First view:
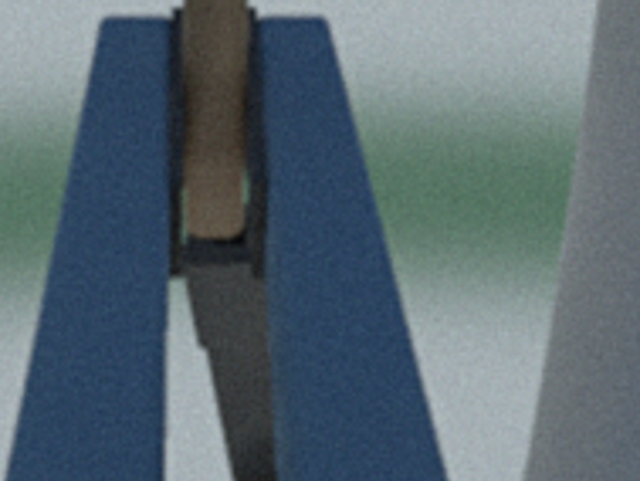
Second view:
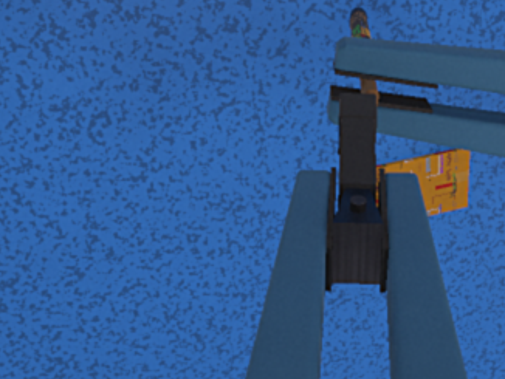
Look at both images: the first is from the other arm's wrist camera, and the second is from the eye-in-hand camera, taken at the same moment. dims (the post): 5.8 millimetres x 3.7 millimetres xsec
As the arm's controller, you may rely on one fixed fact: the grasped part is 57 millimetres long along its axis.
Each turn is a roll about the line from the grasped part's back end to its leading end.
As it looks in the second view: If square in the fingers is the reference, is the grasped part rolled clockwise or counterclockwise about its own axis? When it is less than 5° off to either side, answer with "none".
none
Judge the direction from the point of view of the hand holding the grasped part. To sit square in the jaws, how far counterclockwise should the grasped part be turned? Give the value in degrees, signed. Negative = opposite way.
0
